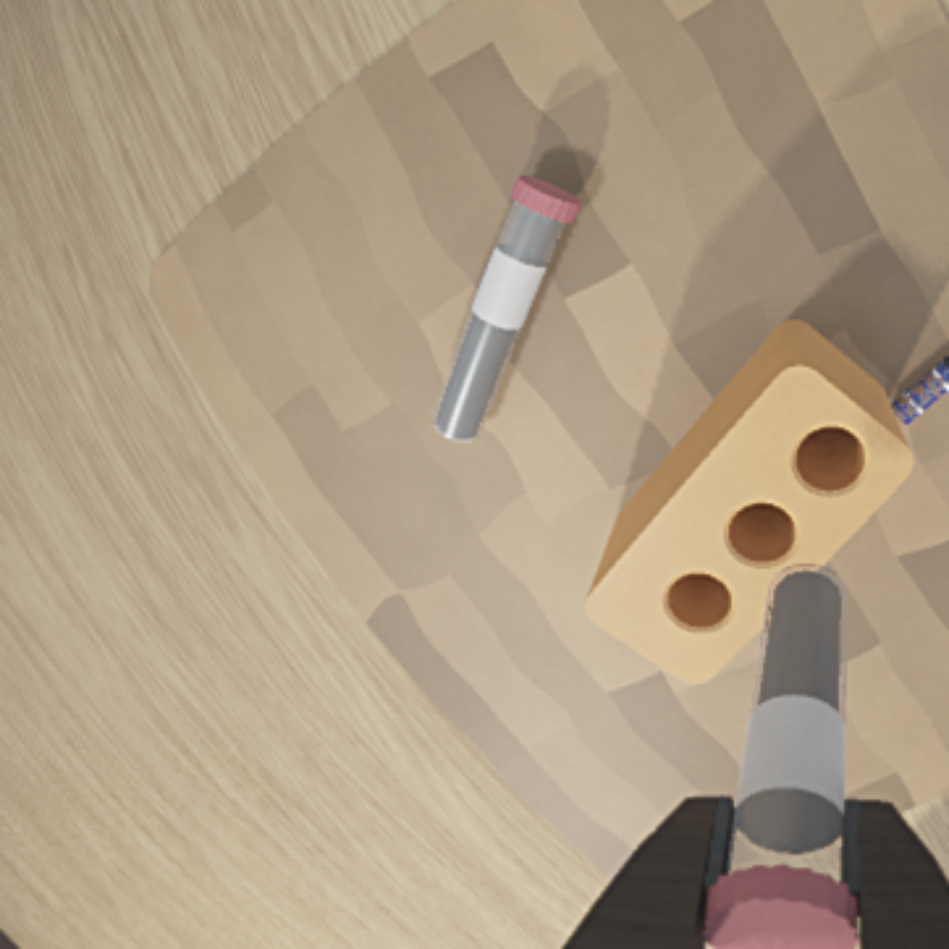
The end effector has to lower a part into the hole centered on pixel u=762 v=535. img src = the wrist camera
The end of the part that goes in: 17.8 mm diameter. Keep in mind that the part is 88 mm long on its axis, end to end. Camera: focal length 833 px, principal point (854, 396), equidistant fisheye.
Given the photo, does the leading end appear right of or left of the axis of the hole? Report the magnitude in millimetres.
11 mm right

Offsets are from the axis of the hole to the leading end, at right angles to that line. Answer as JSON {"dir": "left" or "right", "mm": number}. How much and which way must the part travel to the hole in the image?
{"dir": "left", "mm": 11}

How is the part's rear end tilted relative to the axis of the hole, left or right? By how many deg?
5° left

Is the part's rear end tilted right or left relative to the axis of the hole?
left

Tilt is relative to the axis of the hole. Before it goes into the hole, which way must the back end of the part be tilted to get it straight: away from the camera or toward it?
The back end must be tilted 4° toward the camera.

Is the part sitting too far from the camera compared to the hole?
No

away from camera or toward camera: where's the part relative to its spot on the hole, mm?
toward camera, 10 mm
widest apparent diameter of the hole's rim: 68 px
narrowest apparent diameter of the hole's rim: 60 px
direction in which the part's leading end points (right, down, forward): [0.00, -0.37, 0.93]
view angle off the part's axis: 36°
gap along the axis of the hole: 50 mm
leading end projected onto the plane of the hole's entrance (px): (799, 500)
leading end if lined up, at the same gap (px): (761, 633)
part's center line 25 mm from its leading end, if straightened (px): (813, 658)
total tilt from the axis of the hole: 7°
